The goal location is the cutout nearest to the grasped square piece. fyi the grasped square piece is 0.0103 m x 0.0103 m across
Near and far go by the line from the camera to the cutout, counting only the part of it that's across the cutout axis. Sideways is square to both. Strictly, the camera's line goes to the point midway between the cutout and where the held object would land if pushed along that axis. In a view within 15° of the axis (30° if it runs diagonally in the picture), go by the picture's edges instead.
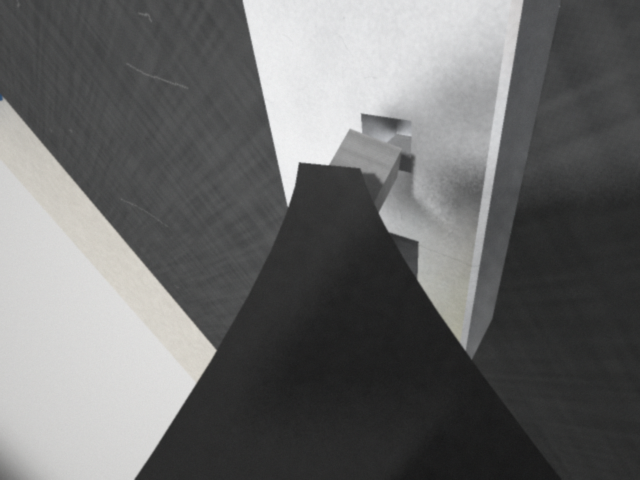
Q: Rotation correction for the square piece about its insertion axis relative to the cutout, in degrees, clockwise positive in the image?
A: -18

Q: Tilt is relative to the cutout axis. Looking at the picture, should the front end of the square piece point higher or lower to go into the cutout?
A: lower

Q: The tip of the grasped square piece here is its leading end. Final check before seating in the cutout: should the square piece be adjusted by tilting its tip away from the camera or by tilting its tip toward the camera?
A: It should be adjusted by tilting its tip 19° away from the camera.

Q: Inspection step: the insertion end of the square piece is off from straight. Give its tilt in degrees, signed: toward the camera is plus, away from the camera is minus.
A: 19°
